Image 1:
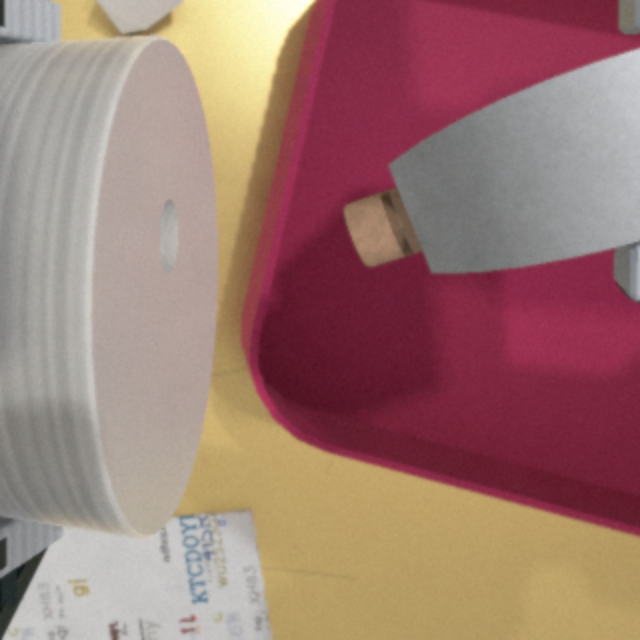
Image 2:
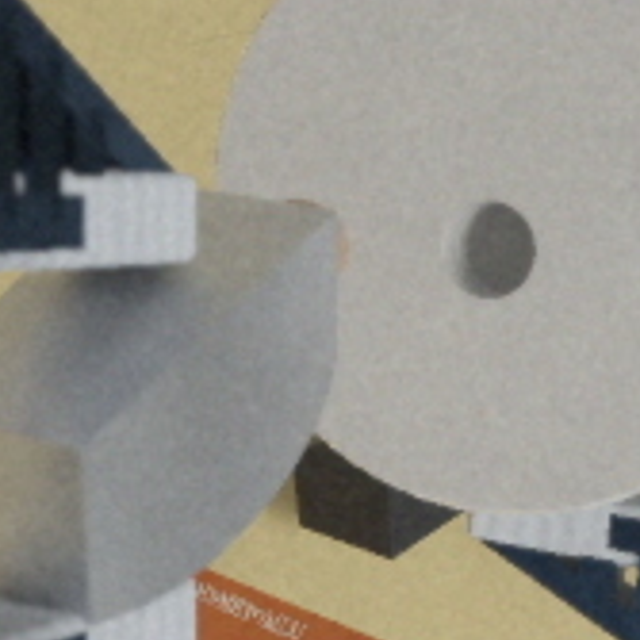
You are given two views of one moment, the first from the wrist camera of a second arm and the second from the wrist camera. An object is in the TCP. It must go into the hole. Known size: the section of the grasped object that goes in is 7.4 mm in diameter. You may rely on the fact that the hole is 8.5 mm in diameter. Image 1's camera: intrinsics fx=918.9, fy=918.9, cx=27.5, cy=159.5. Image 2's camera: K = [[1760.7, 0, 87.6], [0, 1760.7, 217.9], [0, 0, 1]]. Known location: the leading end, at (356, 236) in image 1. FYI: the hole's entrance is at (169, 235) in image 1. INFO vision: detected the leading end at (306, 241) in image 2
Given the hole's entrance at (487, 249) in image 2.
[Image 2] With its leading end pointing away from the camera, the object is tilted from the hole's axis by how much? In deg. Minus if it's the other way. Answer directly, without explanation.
0
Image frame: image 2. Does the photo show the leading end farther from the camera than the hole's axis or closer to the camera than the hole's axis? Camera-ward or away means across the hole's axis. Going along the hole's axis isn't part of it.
Farther
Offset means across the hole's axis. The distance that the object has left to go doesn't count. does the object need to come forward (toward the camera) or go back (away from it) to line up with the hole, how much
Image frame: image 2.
forward, 7.3 mm
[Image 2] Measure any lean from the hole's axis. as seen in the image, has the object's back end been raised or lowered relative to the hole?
it's been lowered.
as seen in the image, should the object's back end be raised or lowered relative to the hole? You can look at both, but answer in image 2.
it should be raised.
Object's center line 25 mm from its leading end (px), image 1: (598, 157)
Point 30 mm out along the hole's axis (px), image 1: (460, 244)
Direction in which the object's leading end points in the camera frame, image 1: [-0.83, 0.36, 0.43]
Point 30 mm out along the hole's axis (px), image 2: (334, 257)
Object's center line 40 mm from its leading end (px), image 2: (43, 486)
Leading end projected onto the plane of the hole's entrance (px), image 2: (407, 238)
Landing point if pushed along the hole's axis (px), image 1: (184, 231)
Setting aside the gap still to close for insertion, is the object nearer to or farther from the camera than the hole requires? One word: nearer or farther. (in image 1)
farther
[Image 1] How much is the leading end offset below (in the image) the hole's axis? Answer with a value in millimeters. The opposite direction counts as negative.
-0.5
